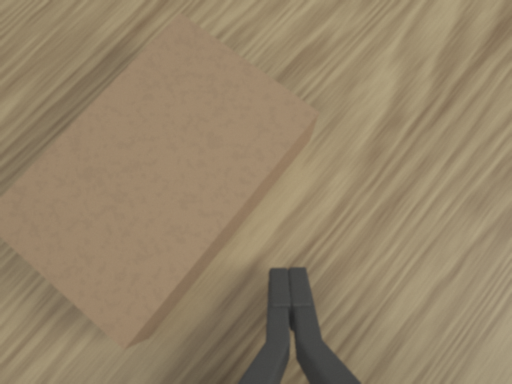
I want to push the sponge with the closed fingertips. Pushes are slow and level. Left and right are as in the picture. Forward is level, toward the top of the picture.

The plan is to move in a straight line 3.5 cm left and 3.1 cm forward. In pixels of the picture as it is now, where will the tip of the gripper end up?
(195, 199)

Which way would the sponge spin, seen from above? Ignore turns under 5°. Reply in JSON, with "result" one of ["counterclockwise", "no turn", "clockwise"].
{"result": "no turn"}

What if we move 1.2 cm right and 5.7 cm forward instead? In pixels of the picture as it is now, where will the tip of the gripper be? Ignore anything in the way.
(313, 136)
